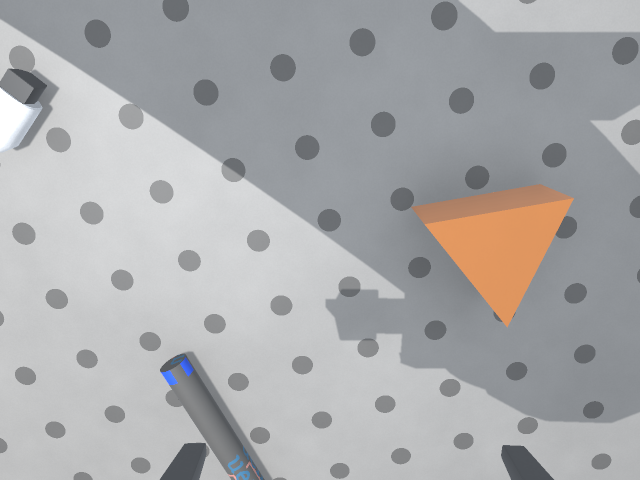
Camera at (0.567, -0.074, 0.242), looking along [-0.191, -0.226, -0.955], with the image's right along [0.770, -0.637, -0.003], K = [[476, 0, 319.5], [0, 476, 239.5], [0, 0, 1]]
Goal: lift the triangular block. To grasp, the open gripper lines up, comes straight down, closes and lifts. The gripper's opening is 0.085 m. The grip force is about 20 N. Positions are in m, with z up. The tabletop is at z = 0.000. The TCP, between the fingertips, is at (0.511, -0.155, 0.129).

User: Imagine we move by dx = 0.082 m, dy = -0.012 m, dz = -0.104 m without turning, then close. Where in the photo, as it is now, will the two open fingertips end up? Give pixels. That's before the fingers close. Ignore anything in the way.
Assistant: (401, 214) and (582, 215)

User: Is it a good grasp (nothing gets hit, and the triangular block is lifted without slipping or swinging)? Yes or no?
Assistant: Yes
